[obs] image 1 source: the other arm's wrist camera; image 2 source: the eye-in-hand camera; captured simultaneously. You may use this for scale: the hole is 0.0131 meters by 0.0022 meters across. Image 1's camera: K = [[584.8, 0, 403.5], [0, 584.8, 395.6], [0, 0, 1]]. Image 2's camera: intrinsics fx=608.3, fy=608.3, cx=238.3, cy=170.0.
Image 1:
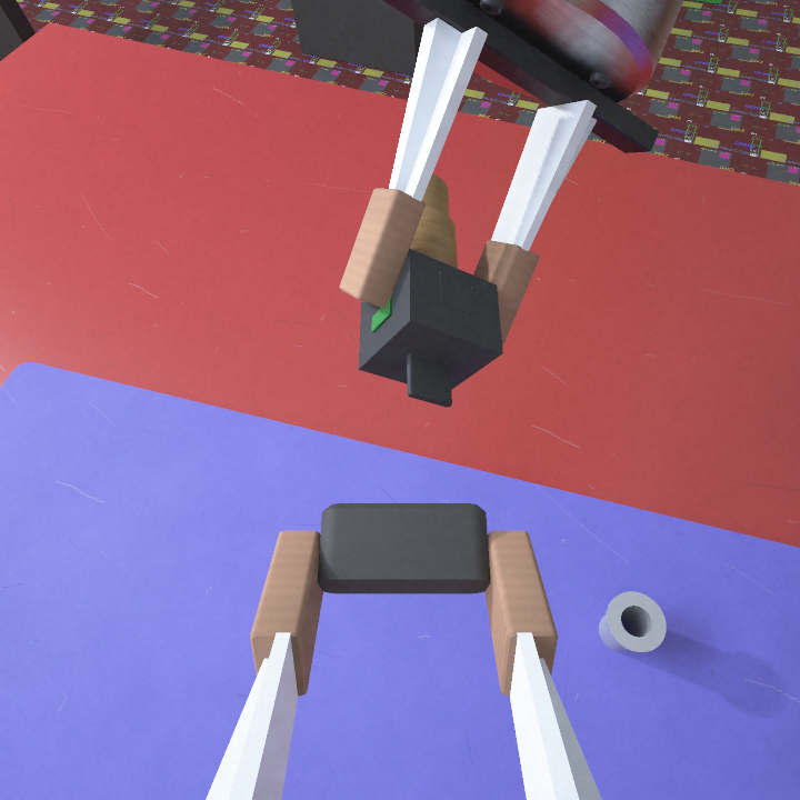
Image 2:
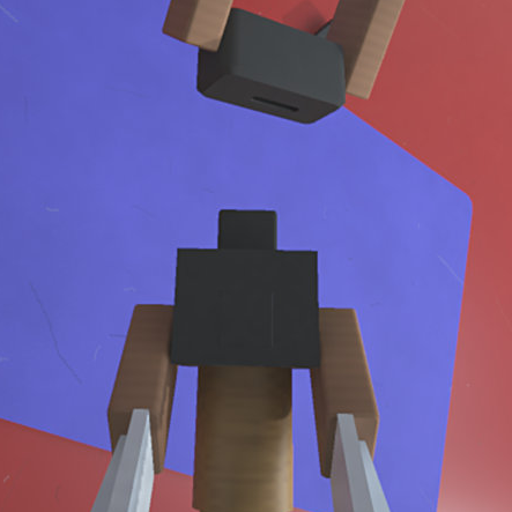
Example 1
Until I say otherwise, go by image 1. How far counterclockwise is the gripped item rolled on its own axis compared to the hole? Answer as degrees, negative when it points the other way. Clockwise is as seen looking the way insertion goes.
31
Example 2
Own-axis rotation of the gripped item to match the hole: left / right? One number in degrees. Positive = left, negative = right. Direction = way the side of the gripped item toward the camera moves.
31
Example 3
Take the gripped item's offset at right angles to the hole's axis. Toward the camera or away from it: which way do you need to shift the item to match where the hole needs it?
Away
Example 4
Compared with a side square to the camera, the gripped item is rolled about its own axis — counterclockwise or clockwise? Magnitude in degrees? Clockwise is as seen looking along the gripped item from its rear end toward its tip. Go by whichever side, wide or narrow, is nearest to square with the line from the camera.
counterclockwise, 34 degrees
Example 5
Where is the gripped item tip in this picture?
(429, 400)
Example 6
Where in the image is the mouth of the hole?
(397, 514)
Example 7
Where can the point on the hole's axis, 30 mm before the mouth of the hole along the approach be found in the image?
(397, 395)
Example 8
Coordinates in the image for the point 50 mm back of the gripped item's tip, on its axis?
(426, 244)
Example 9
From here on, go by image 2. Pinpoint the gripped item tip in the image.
(247, 210)
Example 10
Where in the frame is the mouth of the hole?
(275, 104)
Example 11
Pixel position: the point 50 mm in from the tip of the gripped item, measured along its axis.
(243, 462)
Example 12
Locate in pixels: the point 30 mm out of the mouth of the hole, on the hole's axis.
(274, 225)
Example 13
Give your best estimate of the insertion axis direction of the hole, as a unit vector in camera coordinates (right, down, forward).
[0.02, -0.95, 0.32]
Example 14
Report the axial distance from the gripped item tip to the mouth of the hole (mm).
28.1 mm
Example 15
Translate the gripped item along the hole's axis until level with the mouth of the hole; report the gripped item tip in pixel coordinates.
(249, 94)
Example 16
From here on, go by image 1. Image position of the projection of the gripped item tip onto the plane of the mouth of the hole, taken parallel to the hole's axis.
(432, 512)
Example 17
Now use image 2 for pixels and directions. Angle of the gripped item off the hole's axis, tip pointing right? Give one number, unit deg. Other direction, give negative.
0
